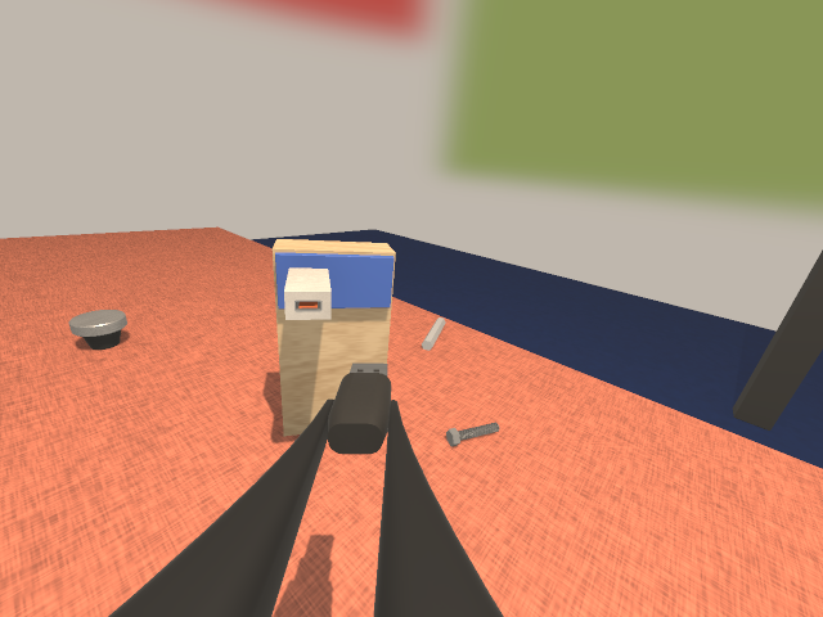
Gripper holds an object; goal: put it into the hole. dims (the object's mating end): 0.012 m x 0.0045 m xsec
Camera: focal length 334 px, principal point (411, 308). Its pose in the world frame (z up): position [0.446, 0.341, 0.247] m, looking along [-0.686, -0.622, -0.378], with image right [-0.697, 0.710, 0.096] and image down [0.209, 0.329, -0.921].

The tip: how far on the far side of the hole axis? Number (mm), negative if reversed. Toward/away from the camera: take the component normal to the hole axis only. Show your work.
Tip at (370, 368), hole at (308, 305)
Gap along the axis ≈ 75.6 mm
Pushed straight in, it lands at (348, 292)
Its miss has a component of 9.0 px toward the camera
Scale that way ≈ 1.73 px/mm
Offset = 9.0 / 1.73 = 5.2 mm
So: -5.2
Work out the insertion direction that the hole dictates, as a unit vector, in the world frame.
[-0.50, -0.86, 0.00]
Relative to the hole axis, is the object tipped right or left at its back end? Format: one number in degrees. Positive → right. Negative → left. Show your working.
Tip at (370, 368)
30 mm back along its center line: (358, 422)
If it were straight, that would be at (387, 430)
The difference has a component of 27.8 px left
At about 3.86 px/mm, that's 27.8 / 3.86 = 7.2 mm
Its back end leans asin(7.2 / 30) = 14° that way, so its tip points right
So: -14
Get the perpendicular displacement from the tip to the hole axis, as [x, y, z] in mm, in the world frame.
[18.3, -10.7, -7.6]
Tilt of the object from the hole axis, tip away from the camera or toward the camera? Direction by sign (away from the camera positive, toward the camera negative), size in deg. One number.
+7
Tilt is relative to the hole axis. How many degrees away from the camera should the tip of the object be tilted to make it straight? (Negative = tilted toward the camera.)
-7°
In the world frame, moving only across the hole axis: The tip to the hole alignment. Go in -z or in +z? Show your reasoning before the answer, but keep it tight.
Move right ≈ -21.9 mm, along [-0.86, 0.50, 0.11]
Move away from the camera ≈ 5.2 mm, along [-0.10, 0.06, -0.99]
z: -21.9 × 0.11 + 5.2 × -0.99 = -7.6 mm
So: -z
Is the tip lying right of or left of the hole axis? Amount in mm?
21.9 mm right
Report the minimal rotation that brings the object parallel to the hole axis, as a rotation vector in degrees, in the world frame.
[-5, 3, 15]
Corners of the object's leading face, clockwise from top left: (352, 362), (387, 363), (387, 374), (352, 374)
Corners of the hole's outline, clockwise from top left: (295, 301), (320, 301), (320, 310), (296, 310)
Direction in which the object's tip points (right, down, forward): [-0.02, -0.29, 0.96]
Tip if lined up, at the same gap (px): (306, 392)
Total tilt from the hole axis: 16°
